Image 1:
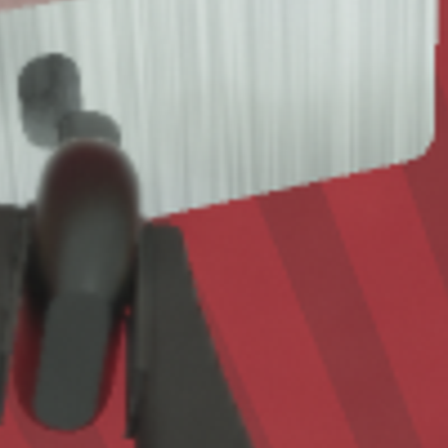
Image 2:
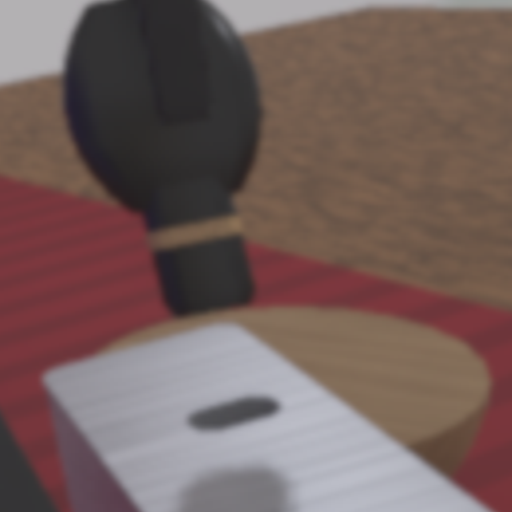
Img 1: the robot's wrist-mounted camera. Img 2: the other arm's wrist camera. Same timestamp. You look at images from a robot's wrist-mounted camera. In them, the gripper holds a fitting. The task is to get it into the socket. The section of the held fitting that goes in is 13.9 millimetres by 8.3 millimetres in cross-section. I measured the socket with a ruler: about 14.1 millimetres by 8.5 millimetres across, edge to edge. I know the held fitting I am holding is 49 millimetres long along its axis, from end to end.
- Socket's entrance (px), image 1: (50, 101)
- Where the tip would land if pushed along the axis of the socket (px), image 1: (51, 101)

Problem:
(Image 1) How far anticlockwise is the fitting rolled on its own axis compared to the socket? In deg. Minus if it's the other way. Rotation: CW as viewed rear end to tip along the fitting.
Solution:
-12.5

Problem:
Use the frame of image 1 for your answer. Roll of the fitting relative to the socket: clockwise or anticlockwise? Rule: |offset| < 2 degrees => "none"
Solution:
Clockwise
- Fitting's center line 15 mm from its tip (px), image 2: (188, 211)
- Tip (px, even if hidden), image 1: (84, 152)
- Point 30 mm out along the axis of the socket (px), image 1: (117, 204)
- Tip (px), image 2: (213, 311)

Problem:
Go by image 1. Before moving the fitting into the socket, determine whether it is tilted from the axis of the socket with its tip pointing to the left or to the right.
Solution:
Right

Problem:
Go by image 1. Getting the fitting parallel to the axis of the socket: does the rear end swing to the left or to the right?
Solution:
Right
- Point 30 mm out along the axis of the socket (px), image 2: (194, 220)
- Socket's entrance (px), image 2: (233, 413)
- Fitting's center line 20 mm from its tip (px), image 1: (80, 225)
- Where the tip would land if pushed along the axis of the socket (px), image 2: (234, 413)

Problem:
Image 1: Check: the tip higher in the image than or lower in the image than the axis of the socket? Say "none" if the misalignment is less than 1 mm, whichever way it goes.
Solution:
none
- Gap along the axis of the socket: 15.9 mm
